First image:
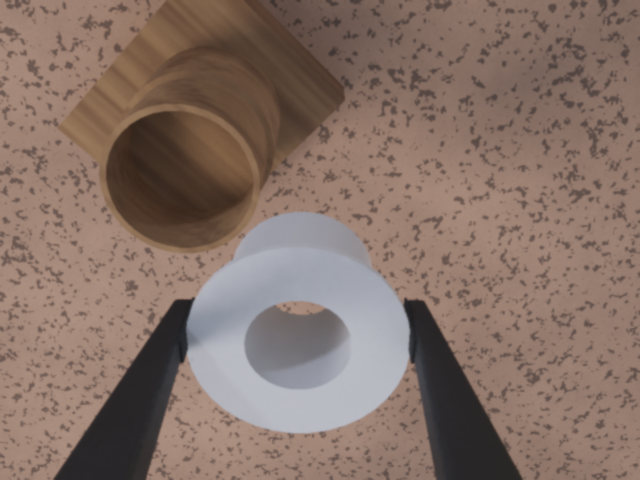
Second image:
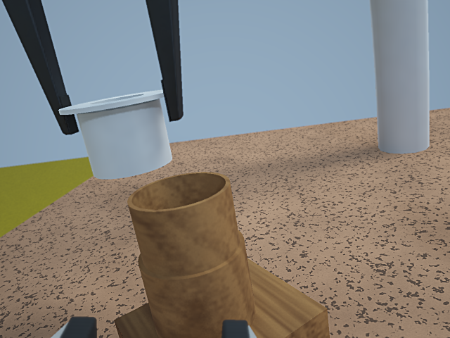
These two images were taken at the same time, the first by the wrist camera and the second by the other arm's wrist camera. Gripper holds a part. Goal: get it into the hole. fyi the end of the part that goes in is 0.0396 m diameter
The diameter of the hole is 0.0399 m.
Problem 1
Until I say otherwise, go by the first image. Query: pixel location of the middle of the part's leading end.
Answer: (302, 275)
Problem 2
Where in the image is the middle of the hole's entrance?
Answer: (179, 182)
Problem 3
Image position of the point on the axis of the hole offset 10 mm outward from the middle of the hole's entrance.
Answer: (172, 196)
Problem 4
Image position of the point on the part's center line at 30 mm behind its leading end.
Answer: (298, 337)
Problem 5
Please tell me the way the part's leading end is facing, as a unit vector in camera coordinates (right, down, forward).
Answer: [0.01, -0.45, 0.89]
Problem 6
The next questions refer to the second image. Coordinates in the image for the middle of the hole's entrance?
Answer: (179, 189)
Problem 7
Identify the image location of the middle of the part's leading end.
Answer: (133, 165)
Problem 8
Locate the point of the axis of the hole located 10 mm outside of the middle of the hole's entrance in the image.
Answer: (174, 166)
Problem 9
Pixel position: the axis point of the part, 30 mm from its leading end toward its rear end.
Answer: (119, 106)
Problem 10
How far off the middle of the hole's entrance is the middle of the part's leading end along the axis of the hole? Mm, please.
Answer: 5 mm
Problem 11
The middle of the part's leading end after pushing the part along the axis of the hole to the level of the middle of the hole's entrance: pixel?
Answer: (136, 175)
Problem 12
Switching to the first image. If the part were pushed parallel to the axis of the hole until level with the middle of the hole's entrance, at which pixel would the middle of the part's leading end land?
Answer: (302, 267)
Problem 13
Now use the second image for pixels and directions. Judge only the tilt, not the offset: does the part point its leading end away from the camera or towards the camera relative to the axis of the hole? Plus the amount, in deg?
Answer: 0°
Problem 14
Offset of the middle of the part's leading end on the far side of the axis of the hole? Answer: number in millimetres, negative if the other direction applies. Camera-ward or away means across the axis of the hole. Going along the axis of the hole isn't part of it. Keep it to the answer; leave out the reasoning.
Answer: +38
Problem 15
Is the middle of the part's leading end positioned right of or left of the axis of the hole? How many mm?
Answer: Left, 18 mm
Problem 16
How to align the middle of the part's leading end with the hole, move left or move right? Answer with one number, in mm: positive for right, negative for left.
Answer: +18
